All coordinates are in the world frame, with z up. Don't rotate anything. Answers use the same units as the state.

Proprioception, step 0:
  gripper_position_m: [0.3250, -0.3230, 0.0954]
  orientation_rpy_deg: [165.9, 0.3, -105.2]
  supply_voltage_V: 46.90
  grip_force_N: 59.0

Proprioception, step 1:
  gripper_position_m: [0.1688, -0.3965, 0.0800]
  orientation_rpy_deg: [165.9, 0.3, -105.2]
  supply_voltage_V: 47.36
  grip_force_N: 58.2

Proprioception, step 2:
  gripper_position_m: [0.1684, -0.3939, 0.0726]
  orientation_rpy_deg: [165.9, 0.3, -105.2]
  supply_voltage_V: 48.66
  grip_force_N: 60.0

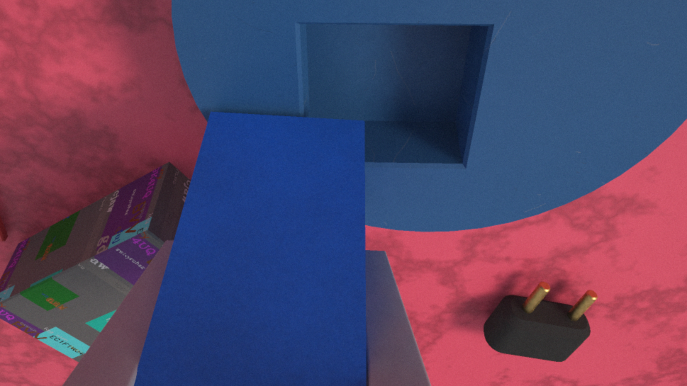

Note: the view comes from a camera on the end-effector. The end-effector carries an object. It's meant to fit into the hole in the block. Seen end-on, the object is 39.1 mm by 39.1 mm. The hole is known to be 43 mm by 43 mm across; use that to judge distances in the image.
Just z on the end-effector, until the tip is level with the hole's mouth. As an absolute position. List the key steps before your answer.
Now at [0.1684, -0.3939, 0.0726]
Move by [0.0000, 0.0000, -0.0021]
x: 0.1684 + 0.0000 = 0.1684
y: -0.3939 + 0.0000 = -0.3939
z: 0.0726 - 0.0021 = 0.0705
Answer: [0.1684, -0.3939, 0.0705]
